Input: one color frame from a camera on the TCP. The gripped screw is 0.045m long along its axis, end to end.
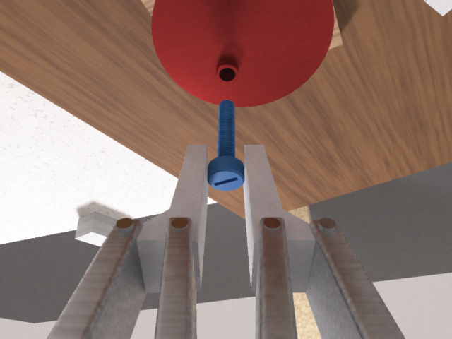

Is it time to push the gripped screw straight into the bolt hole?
Yes. It's lined up and straight, so push it straight in.
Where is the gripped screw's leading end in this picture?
[226, 105]
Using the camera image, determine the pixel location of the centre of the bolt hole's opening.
[227, 74]
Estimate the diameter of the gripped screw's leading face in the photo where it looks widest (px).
16 px
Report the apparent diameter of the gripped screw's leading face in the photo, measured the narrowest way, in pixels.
12 px
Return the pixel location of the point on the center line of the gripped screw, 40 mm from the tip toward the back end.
[226, 170]
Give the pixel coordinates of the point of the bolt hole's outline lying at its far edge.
[227, 81]
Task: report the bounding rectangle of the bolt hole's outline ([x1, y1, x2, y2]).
[219, 67, 235, 81]
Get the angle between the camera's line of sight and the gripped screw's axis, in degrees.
41.7°
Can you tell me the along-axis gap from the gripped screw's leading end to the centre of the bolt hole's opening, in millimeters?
24.0 mm
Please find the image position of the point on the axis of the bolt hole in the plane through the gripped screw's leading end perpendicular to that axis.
[227, 105]
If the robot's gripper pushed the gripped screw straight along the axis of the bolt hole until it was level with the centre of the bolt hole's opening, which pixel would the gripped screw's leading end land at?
[226, 74]
